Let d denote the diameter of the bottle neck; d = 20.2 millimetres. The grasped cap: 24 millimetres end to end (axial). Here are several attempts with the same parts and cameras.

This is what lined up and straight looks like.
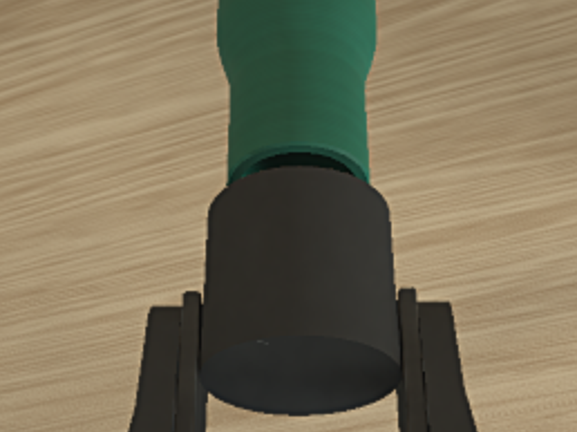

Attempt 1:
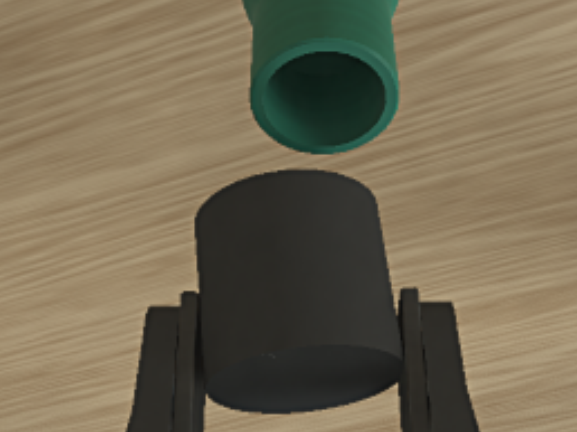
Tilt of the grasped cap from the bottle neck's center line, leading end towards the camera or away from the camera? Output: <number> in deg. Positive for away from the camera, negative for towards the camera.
-14
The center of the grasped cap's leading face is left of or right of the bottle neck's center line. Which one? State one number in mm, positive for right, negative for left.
-5.4
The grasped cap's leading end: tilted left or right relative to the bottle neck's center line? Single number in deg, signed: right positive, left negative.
-6
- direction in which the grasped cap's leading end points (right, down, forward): [-0.10, -0.88, 0.46]
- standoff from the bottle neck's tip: 10.2 mm

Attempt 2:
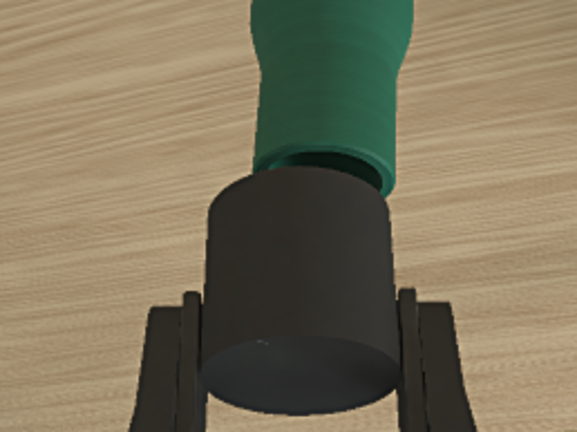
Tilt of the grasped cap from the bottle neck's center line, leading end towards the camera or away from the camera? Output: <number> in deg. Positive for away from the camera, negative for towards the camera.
+5
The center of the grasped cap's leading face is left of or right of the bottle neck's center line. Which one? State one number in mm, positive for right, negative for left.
-3.1
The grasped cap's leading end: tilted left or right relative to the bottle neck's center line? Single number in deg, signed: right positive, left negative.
-4
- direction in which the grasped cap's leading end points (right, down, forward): [0.00, -0.85, 0.53]
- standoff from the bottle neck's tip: 5.9 mm
